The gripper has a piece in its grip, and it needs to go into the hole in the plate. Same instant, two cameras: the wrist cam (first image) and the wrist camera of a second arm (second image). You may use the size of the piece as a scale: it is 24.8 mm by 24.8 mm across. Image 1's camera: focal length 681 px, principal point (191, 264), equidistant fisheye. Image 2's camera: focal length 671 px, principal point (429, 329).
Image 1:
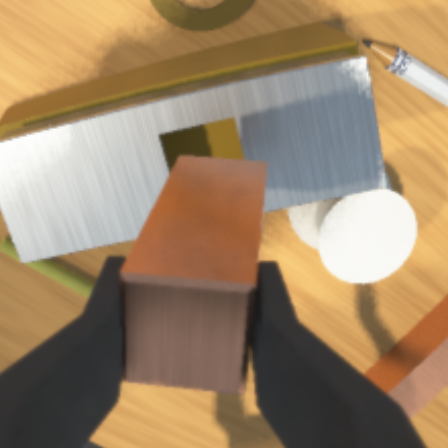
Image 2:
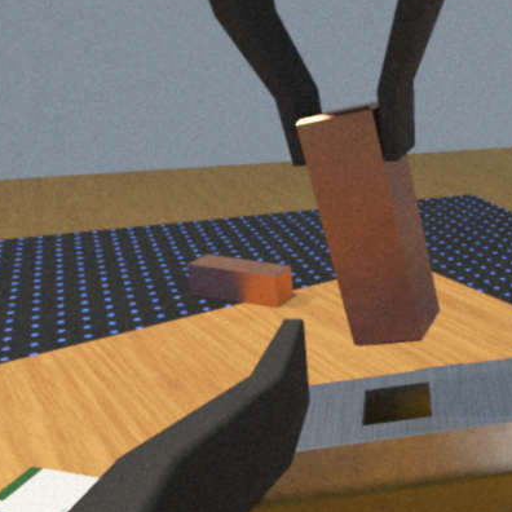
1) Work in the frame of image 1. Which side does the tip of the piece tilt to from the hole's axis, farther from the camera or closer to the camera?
Farther
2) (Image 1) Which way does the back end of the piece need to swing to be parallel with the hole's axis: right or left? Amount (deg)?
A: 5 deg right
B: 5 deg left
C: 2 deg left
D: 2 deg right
A
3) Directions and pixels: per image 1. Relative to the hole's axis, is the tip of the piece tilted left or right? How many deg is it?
5 deg right
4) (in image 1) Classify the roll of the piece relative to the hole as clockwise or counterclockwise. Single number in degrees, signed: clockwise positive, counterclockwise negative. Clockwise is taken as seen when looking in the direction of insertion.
16
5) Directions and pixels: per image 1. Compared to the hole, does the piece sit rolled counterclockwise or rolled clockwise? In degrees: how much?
16 deg clockwise
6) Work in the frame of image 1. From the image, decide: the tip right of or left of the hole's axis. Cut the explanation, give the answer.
Right
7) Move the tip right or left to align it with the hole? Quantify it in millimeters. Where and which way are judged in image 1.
5.6 mm left
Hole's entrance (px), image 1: (205, 161)
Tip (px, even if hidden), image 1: (221, 198)
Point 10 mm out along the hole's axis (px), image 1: (204, 172)
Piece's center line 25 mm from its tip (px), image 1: (212, 232)
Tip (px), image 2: (399, 330)
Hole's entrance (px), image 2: (396, 402)
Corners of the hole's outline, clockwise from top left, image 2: (364, 390), (429, 381), (432, 416), (361, 426)
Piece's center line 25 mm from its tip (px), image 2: (383, 263)
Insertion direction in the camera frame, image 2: [0.13, 0.90, 0.42]
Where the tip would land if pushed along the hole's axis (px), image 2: (411, 402)
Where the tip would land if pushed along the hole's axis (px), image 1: (222, 162)
